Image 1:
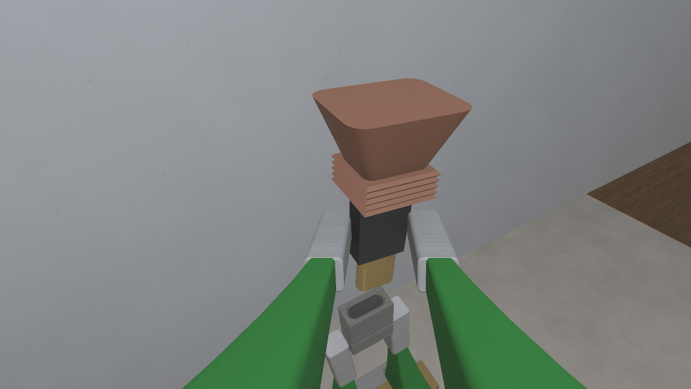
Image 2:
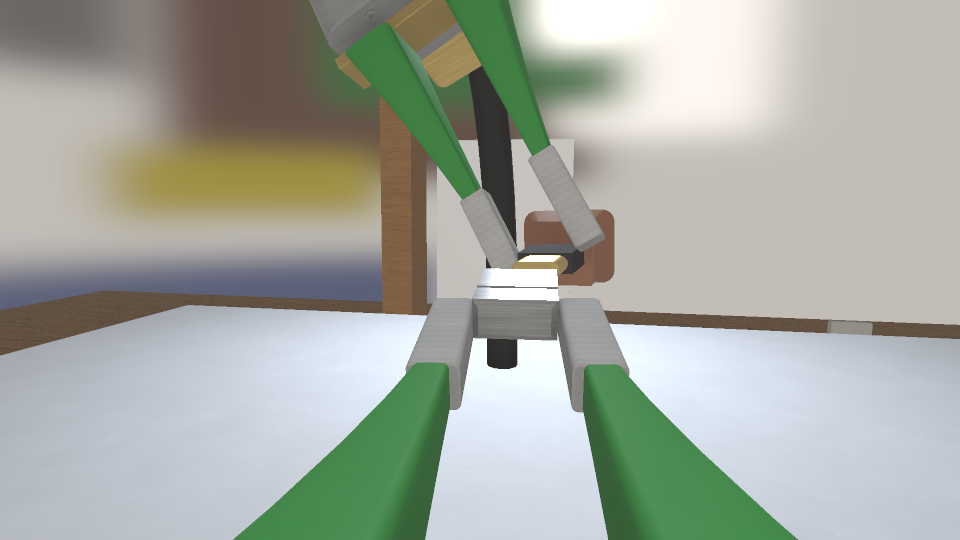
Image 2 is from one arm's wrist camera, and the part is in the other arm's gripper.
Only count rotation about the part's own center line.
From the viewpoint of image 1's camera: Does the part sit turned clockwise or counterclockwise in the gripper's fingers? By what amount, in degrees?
29° counterclockwise
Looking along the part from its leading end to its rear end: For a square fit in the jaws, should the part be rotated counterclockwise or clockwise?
Counterclockwise
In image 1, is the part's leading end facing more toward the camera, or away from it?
Away
